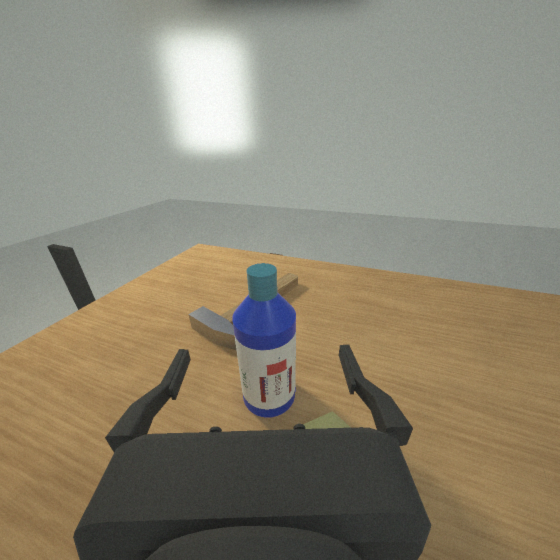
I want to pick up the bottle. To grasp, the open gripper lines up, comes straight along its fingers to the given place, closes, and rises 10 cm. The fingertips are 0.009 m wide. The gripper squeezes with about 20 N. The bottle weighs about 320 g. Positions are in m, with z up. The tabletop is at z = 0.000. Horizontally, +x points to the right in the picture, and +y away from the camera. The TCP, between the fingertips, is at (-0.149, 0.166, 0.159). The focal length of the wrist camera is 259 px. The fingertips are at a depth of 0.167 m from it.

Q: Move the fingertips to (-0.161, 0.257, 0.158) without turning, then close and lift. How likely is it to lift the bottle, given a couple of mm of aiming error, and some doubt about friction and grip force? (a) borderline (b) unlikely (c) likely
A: c

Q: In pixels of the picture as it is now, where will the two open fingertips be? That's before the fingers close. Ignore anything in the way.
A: (206, 284) and (307, 281)

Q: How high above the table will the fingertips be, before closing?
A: 0.158 m
